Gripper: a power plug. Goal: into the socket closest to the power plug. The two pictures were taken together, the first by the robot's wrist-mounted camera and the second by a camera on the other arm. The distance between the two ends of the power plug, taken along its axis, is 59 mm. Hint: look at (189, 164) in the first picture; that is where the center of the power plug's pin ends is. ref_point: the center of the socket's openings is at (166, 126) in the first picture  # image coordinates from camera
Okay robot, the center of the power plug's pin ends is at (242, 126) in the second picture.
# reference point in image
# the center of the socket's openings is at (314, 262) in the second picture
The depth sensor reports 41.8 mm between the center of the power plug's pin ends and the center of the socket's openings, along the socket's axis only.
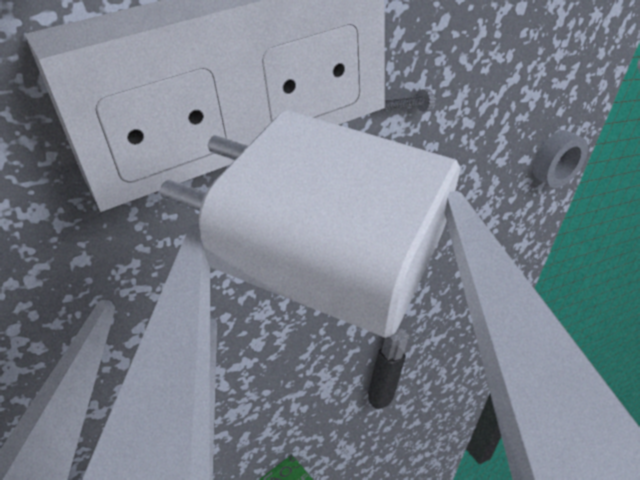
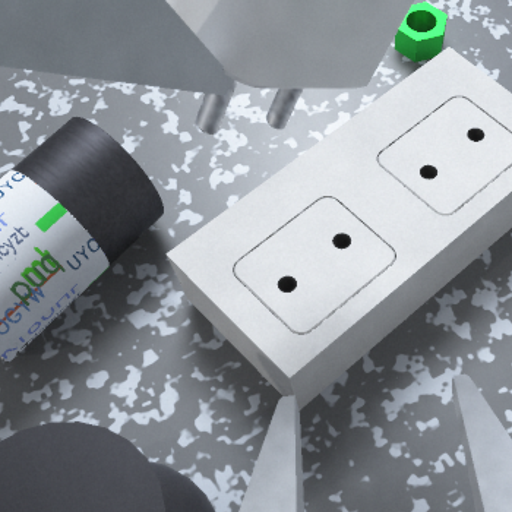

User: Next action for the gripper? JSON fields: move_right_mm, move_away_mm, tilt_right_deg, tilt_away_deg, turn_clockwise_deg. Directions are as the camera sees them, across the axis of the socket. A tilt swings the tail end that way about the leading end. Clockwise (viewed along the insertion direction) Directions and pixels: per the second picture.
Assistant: {"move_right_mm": 10.8, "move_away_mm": -5.5, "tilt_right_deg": -32, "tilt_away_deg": -13, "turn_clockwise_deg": 0}
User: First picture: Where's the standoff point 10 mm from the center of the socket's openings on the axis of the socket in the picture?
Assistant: (177, 140)
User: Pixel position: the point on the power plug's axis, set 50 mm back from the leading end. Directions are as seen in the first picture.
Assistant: (388, 233)
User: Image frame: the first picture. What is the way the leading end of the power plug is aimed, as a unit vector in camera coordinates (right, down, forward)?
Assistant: [-0.90, -0.33, 0.28]
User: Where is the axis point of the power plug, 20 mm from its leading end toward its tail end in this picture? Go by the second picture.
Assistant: (283, 29)
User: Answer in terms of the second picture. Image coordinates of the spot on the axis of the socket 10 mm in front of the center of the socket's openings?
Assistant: (312, 238)
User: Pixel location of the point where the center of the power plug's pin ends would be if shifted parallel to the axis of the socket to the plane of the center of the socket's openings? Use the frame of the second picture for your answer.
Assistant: (270, 250)
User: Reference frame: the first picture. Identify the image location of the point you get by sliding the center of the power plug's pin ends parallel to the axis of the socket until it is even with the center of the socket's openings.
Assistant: (137, 100)
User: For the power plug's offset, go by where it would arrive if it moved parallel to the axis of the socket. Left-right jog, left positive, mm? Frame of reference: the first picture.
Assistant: -6.9 mm
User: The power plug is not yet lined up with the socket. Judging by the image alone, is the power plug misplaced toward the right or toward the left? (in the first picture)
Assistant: Toward the left
